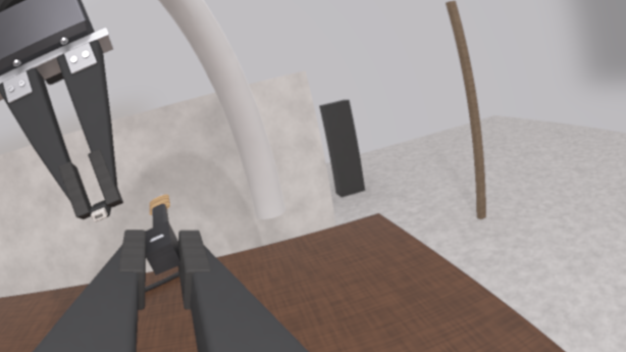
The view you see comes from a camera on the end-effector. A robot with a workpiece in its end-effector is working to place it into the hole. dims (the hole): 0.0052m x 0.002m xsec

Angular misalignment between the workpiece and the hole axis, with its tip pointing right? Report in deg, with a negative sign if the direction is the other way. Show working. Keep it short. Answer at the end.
Tip at (158, 196)
50 mm back along its center line: (161, 234)
If it were straight, that would be at (167, 219)
The difference has a component of 5.4 px left
At about 2.45 px/mm, that's 5.4 / 2.45 = 2.2 mm
Its rear end leans asin(2.2 / 50) = 3° that way, so its tip points right
Final answer: 3

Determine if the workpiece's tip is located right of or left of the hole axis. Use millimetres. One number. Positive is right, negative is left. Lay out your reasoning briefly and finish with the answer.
Tip at (158, 196), hole at (98, 216)
Gap along the axis ≈ 5.0 mm
Pushed straight in, it lands at (158, 194)
Its miss has a component of 59.8 px right
Scale that way ≈ 1.83 px/mm
Offset = 59.8 / 1.83 = 32.7 mm
Final answer: 32.7

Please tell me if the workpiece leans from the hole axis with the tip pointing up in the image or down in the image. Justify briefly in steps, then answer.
Tip at (158, 196)
50 mm back along its center line: (161, 234)
If it were straight, that would be at (167, 219)
The difference has a component of 15.2 px down in the image
At about 2.36 px/mm, that's 15.2 / 2.36 = 6.4 mm
Its rear end leans asin(6.4 / 50) = 7° that way, so its tip points up in the image
Final answer: Up

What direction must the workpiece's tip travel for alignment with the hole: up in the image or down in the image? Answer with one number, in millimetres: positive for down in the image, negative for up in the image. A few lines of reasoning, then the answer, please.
Tip at (158, 196), hole at (98, 216)
Gap along the axis ≈ 5.0 mm
Pushed straight in, it lands at (158, 194)
Its miss has a component of 21.1 px up in the image
Scale that way ≈ 1.79 px/mm
Offset = 21.1 / 1.79 = 11.8 mm
Final answer: 11.8
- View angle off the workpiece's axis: 18°
